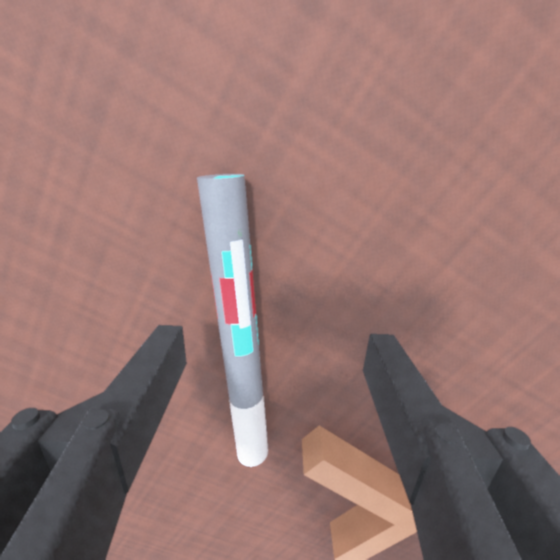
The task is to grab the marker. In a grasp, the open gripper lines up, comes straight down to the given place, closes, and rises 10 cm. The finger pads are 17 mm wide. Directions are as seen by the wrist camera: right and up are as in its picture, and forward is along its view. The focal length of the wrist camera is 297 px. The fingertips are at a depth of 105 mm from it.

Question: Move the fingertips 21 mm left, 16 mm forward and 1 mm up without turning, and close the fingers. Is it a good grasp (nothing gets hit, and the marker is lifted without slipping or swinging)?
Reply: No.

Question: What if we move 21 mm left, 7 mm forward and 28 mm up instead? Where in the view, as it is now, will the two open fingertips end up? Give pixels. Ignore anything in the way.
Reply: (134, 266) and (304, 273)

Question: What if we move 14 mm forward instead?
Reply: (196, 338) and (355, 344)
